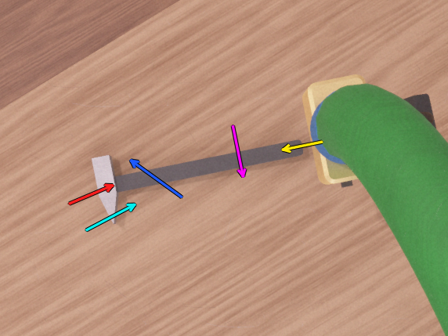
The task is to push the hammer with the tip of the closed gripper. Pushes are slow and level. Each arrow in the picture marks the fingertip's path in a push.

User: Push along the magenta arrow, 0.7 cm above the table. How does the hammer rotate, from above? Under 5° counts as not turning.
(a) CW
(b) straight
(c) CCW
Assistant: a
